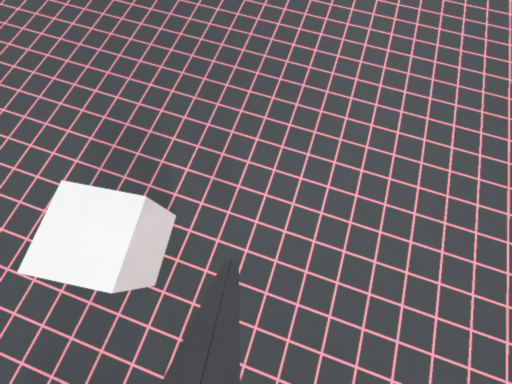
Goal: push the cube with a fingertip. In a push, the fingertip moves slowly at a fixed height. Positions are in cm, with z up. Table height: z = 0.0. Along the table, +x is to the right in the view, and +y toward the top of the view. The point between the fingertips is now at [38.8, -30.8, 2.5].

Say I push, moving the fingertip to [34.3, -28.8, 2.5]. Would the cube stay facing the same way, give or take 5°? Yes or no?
No

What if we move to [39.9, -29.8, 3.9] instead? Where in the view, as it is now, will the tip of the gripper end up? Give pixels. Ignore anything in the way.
[253, 237]

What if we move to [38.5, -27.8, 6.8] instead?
[211, 169]
